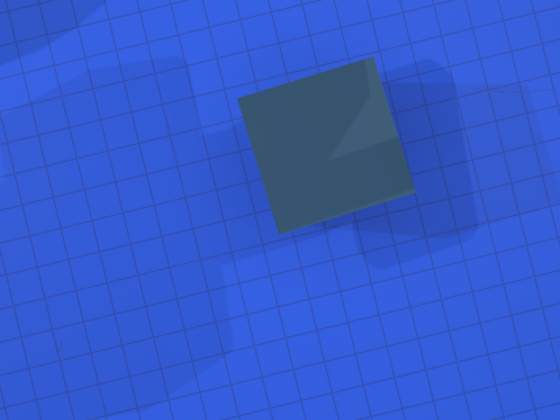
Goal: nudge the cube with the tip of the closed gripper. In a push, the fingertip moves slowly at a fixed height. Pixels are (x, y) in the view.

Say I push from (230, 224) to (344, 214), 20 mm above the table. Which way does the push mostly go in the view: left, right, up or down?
right

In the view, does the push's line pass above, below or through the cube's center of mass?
Below it

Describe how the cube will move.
It slides, and turns counterclockwise by about 45° (seen from above).
